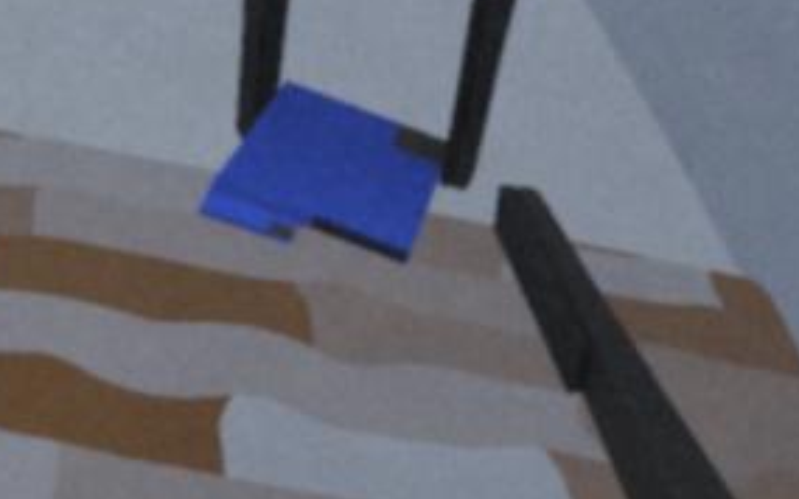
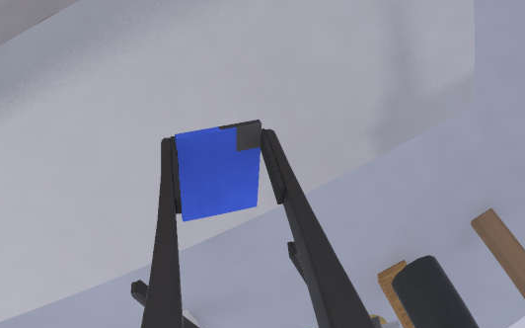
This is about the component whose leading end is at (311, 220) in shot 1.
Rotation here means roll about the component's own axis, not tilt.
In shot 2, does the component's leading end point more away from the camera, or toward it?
Away

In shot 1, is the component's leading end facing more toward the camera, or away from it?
Toward

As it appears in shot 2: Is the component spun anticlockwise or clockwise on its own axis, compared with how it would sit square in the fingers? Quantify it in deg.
9° anticlockwise

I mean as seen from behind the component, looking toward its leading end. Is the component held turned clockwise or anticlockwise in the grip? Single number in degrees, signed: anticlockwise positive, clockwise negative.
9

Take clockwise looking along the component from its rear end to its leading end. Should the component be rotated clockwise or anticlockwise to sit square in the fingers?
Clockwise
